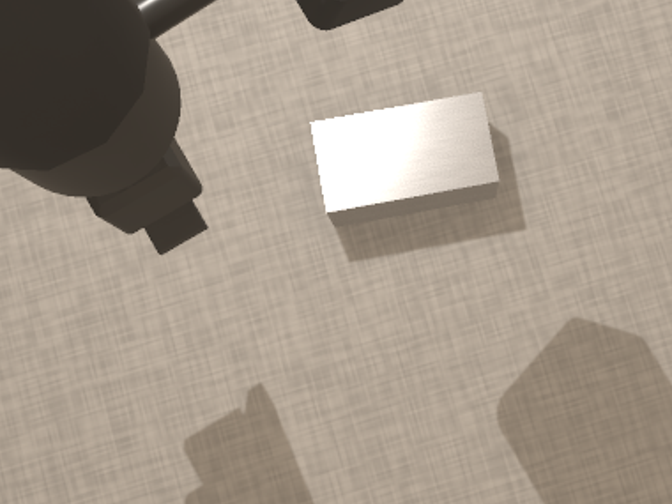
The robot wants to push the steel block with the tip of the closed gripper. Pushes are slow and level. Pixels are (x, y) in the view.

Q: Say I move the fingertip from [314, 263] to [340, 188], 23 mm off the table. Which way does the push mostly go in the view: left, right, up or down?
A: up

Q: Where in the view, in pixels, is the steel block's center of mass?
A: [406, 161]

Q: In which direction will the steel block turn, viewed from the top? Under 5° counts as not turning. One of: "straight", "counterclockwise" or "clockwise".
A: clockwise
